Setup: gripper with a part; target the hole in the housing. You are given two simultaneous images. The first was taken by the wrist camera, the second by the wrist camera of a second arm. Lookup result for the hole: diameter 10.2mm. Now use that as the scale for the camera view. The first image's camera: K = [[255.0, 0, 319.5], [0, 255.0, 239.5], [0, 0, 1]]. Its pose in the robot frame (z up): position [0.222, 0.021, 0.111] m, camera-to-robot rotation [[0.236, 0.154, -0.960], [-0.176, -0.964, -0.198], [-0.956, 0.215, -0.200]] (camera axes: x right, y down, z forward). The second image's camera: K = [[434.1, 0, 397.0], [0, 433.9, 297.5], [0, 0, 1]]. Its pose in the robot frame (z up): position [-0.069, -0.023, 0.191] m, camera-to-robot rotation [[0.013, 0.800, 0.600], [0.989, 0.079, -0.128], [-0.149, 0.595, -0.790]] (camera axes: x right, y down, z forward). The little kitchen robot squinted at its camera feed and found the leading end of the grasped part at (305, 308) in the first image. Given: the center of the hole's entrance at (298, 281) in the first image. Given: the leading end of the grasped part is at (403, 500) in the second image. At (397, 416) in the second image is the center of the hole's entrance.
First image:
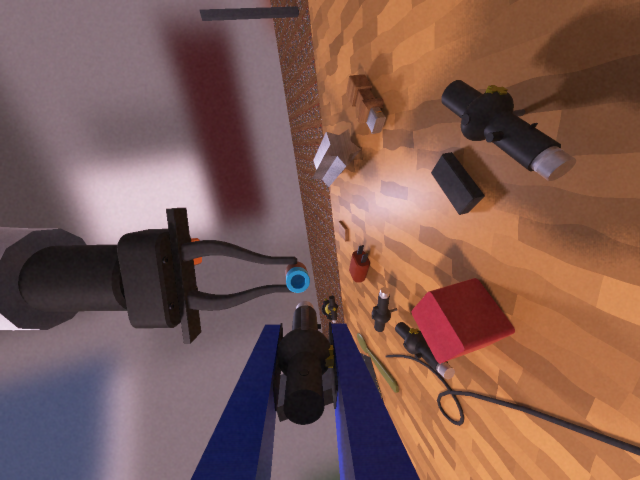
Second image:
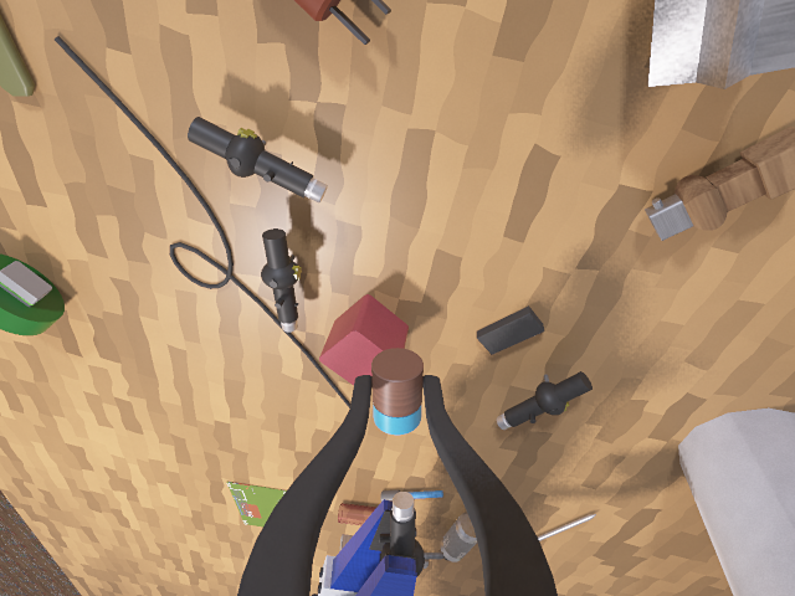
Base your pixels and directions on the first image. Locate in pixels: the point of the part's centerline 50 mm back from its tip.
(304, 380)
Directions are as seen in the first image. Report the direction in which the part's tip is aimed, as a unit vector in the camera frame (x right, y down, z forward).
[-0.05, -0.18, 0.98]
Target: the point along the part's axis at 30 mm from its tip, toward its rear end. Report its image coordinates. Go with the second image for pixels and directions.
(402, 547)
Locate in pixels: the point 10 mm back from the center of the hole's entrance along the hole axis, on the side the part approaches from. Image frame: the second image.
(397, 436)
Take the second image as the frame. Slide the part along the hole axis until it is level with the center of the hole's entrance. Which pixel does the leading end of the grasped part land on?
(404, 416)
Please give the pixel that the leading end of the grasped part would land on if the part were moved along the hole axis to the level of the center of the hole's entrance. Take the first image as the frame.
(298, 278)
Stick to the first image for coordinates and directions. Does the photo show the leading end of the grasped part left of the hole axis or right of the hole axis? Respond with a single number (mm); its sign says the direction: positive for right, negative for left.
0.7
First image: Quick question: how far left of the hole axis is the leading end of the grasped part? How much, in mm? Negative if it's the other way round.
-0.7
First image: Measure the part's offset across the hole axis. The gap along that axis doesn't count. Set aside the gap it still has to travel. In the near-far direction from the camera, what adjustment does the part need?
Move it farther from the camera.
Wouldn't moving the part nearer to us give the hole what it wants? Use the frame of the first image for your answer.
No
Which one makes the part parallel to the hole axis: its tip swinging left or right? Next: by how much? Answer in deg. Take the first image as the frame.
left, 6°
